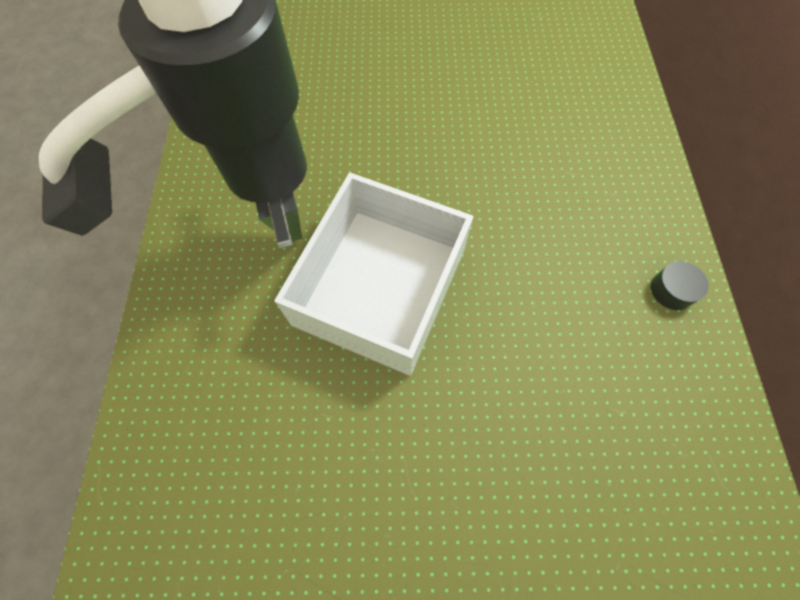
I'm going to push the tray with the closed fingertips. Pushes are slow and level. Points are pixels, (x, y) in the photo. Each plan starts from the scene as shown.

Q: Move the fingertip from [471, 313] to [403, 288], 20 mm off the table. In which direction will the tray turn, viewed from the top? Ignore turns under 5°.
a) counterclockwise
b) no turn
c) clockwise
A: b

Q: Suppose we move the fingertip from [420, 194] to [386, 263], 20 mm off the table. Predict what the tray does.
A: It slides along with almost no turn.
